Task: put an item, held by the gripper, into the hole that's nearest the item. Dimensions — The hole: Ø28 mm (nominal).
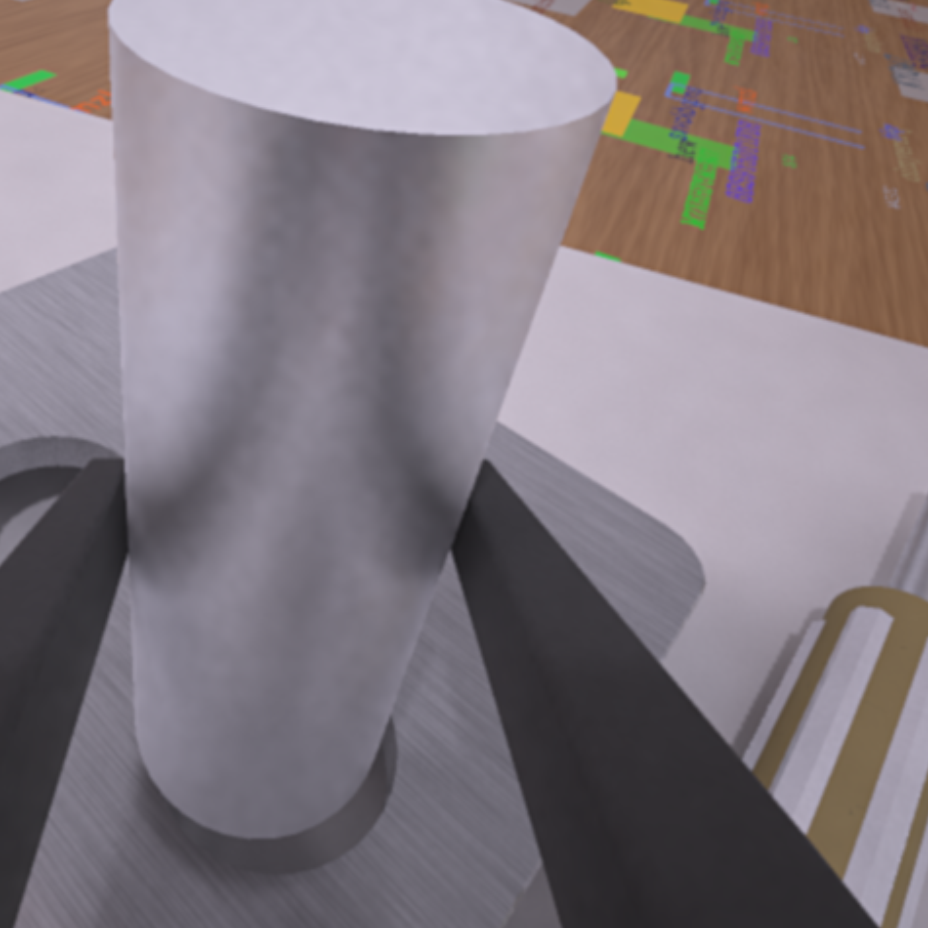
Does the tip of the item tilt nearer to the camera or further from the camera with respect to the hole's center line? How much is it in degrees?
0.3° further

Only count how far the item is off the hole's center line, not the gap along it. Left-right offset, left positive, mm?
2.4 mm

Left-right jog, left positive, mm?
-2.4 mm

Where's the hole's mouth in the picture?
(276, 735)

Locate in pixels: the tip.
(259, 704)

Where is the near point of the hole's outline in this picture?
(253, 871)

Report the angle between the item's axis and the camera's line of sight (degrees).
27.8

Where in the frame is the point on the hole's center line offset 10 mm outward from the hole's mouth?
(284, 689)

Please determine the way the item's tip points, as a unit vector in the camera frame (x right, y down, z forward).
[-0.11, 0.78, 0.62]

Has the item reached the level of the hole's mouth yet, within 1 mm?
no

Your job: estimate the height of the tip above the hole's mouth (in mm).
6.5

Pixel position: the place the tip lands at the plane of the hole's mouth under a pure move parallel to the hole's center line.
(254, 733)
